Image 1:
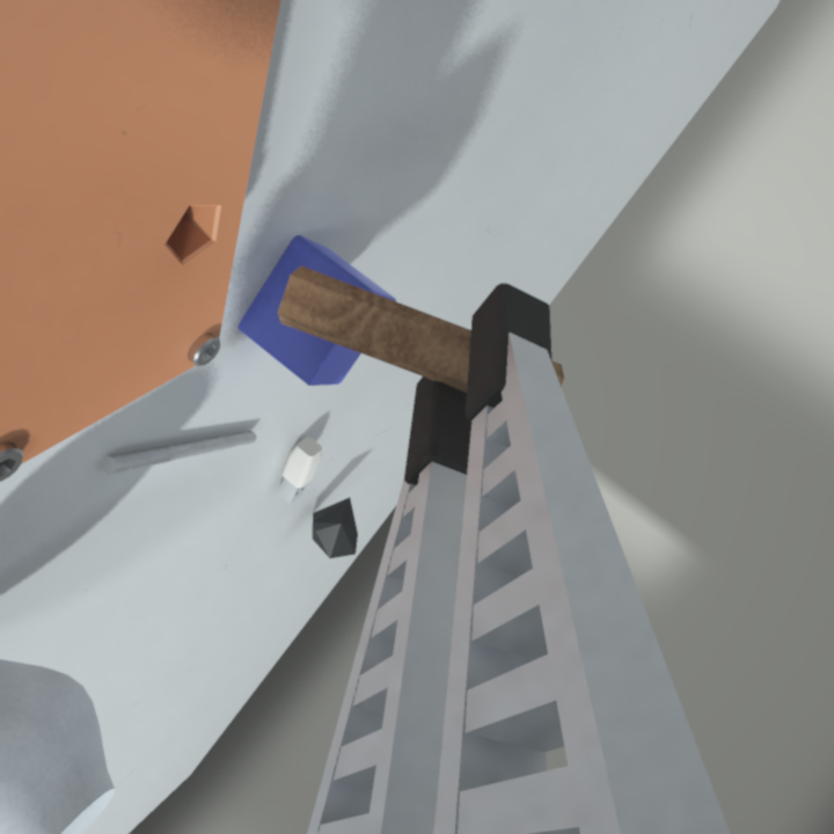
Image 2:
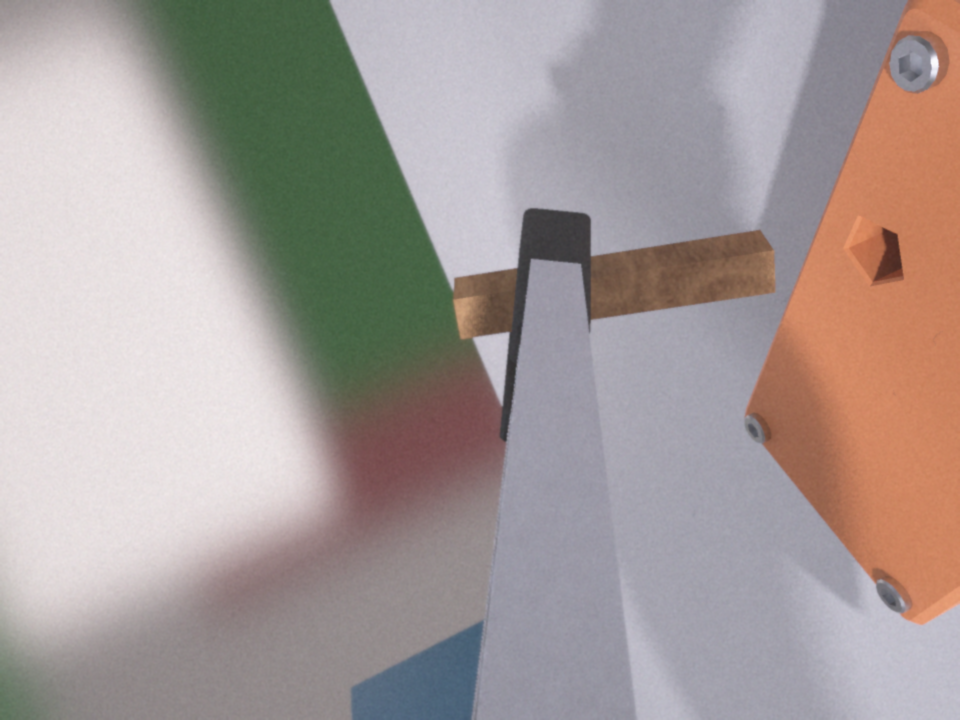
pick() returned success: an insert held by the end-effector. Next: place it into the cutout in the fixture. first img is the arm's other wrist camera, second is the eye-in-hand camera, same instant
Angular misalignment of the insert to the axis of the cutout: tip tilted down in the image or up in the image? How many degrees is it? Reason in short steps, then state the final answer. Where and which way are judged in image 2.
Tip at (765,265)
30 mm back along its center line: (522,301)
If it were straight, that would be at (548,362)
The difference has a component of 70.5 px up in the image
At about 8.23 px/mm, that's 70.5 / 8.23 = 8.6 mm
Its back end leans asin(8.6 / 30) = 17° that way, so its tip points down in the image
Answer: 17 degrees down

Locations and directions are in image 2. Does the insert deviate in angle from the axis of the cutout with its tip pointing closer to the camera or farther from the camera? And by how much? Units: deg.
14 degrees closer

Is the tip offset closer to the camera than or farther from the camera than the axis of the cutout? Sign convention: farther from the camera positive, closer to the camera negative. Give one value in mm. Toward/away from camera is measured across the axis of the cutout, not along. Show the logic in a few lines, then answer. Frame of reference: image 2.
Image 2: tip at (765,265), cutout at (873,253)
Image 1: tip at (289,294), cutout at (195,232)
Let g be the gap along the axis, d the offset away from image 2's camera, and s the offset downward in image 2
s ≈ -4.2 mm
In image 2 it looks 10.9 mm out along the axis: 0.78 g + 0.62 d + 0.02 s = 10.9
In image 1 it looks -1.2 mm across the axis (down is positive): -0.97 d + 0.25 s = -1.2
Solving: g = 14.0 mm, d = 0.2 mm
Answer: 0.2
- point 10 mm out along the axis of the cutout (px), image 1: (250,275)
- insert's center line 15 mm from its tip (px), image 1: (393,333)
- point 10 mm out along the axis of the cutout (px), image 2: (807,283)
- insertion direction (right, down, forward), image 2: [0.90, -0.40, 0.17]
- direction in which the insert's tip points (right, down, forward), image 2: [0.98, -0.14, -0.10]
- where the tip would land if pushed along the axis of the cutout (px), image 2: (857,223)
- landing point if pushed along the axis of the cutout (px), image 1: (214,236)

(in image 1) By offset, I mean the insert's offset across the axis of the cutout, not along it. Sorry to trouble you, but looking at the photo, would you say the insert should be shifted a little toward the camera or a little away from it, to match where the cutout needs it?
toward

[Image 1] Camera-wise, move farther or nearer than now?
Nearer
